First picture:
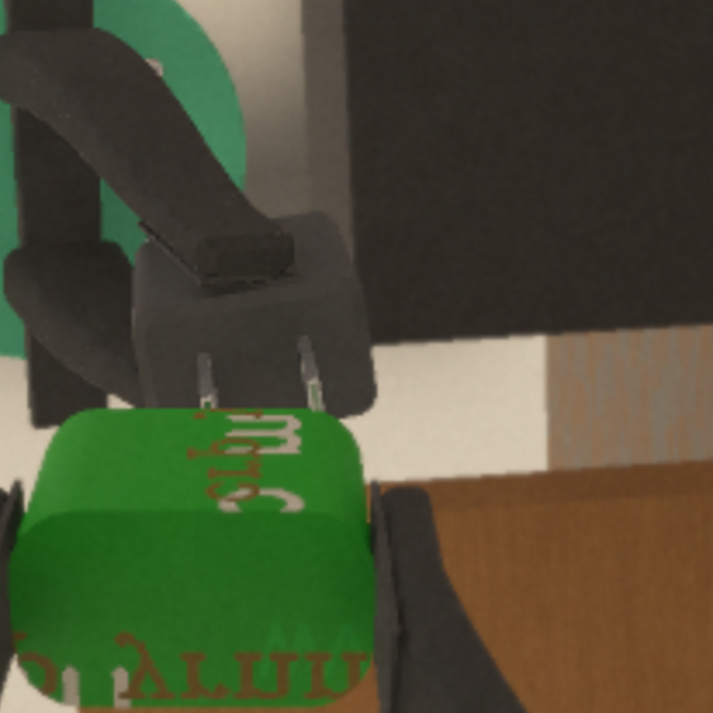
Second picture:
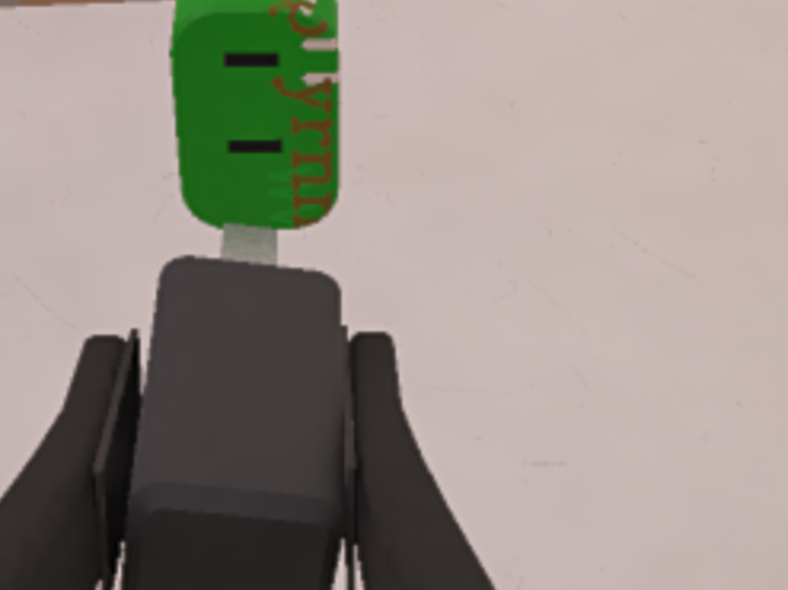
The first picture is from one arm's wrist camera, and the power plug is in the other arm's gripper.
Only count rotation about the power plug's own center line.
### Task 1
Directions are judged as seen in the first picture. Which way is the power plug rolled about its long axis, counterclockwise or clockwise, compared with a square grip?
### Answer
counterclockwise
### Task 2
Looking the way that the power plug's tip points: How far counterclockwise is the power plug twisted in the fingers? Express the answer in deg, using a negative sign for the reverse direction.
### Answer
-9
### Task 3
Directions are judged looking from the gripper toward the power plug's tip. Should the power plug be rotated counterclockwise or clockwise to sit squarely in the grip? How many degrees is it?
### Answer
counterclockwise, 9 degrees
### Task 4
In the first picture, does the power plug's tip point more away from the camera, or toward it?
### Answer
toward
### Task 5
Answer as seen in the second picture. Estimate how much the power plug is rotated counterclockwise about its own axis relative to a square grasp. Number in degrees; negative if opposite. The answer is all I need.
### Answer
-9
